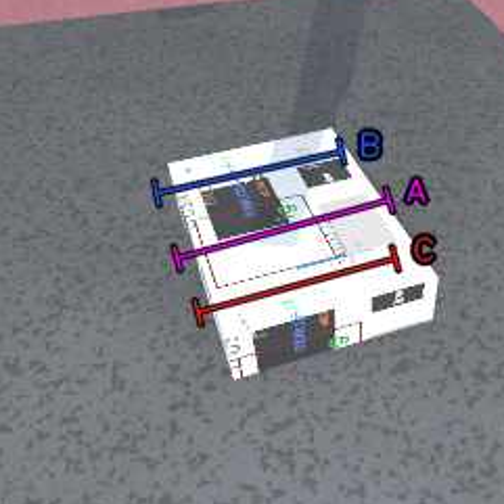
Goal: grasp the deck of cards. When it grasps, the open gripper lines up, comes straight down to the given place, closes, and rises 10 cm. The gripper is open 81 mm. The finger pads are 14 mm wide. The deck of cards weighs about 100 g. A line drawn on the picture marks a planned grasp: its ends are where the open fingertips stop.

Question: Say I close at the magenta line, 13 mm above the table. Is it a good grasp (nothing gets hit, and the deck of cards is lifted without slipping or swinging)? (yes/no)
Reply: yes
